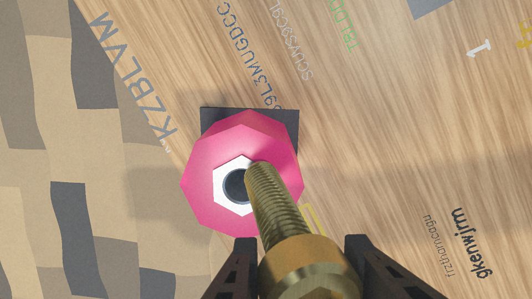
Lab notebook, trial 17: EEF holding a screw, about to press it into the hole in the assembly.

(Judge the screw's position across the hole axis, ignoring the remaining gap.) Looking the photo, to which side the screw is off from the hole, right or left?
Right

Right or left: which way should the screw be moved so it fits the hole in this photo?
left

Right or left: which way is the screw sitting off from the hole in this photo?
right

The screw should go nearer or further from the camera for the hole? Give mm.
Further, 10.7 mm.

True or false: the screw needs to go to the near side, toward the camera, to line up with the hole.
False

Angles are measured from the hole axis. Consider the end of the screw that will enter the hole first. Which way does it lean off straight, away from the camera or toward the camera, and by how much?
Toward the camera, 2°

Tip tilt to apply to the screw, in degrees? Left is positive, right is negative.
-13°

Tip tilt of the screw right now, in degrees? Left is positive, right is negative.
+13°

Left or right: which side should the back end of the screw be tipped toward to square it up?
Left
